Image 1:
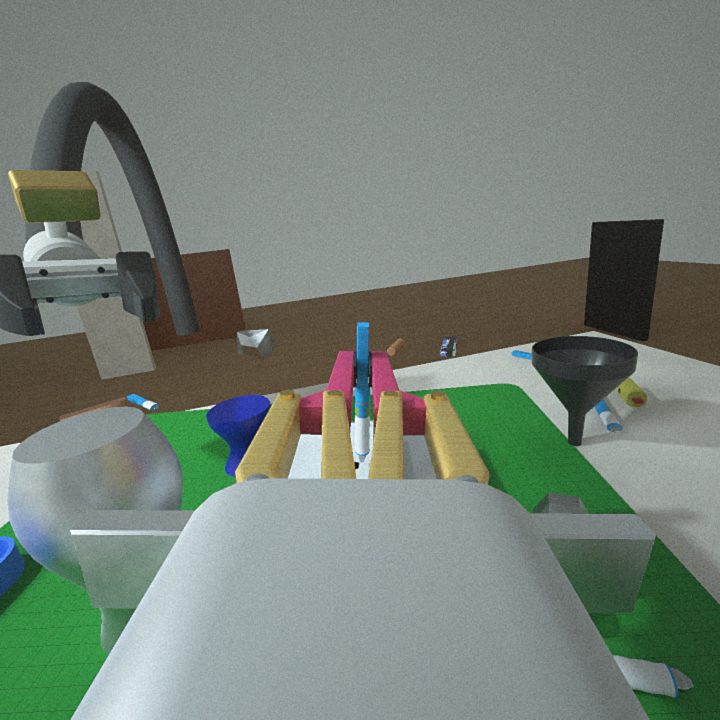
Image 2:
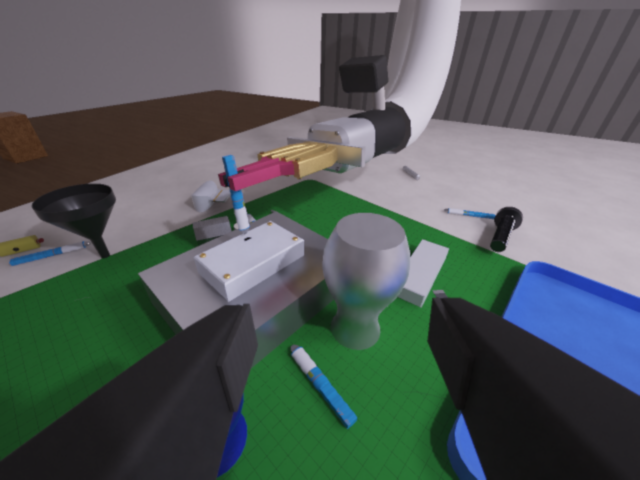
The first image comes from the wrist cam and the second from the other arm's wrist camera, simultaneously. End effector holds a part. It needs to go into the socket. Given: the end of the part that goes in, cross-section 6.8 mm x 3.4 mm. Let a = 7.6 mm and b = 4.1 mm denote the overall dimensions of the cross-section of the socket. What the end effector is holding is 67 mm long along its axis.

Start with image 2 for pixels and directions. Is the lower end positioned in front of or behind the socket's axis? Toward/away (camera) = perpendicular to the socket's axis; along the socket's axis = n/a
behind
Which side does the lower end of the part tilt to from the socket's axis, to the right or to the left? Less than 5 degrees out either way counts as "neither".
neither
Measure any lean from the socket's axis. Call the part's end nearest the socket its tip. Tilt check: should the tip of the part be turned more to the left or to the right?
left
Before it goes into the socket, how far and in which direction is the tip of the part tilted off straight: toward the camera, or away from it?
5° toward the camera
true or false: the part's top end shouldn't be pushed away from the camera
true
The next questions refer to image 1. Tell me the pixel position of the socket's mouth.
(355, 465)
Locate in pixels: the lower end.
(362, 461)
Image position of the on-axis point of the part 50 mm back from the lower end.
(362, 362)
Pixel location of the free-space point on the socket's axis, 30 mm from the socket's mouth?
(347, 409)
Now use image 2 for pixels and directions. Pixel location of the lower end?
(245, 233)
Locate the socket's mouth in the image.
(247, 238)
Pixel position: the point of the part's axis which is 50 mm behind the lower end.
(232, 178)
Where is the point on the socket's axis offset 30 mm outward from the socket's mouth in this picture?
(242, 208)
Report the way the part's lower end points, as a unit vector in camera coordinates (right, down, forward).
[0.06, 0.86, 0.52]
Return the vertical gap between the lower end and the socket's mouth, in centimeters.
0.3 cm
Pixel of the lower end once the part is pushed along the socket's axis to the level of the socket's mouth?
(245, 236)
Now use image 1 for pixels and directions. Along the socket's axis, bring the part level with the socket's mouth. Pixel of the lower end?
(362, 466)
